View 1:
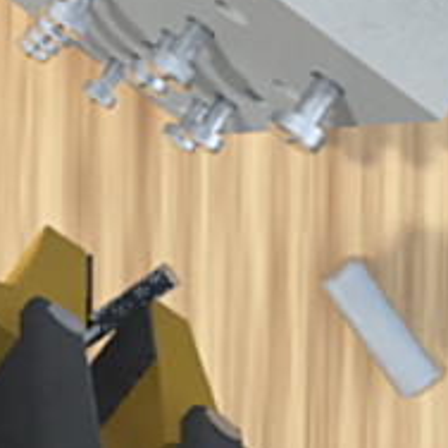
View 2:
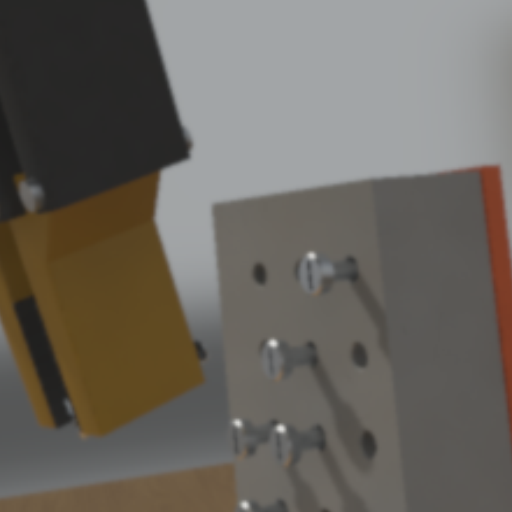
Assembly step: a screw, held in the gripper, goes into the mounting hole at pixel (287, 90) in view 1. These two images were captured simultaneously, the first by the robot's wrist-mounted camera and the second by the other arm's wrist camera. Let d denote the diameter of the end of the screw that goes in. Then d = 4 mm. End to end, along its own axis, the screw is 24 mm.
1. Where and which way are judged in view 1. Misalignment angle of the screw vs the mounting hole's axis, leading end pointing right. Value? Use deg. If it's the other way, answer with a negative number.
21
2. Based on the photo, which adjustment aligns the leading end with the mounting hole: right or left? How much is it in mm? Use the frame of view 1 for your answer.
left, 0.7 mm
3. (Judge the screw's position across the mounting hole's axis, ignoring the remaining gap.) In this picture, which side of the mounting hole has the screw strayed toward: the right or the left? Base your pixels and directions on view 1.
It has strayed toward the right.
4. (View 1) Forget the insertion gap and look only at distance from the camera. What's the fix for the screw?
Move it away from the camera.
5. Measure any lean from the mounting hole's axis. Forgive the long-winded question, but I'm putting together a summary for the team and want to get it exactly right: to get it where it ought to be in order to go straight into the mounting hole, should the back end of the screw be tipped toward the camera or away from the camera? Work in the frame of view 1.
Toward
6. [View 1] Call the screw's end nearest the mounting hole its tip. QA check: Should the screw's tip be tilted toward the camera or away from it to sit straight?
The tip should be tilted 17° away from the camera.
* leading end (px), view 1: [171, 273]
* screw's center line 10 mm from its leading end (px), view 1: [114, 313]
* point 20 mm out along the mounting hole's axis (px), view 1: [211, 204]
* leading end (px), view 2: [203, 348]
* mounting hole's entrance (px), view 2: [358, 356]
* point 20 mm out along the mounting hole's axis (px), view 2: [267, 373]
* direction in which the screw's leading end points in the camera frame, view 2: [0.84, -0.39, 0.36]
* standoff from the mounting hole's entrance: 31.7 mm
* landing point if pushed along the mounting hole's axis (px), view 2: [352, 323]
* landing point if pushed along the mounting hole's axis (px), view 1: [296, 84]
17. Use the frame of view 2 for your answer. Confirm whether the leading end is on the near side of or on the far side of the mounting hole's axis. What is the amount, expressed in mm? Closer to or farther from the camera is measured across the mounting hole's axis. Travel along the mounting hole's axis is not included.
far side, 0.1 mm
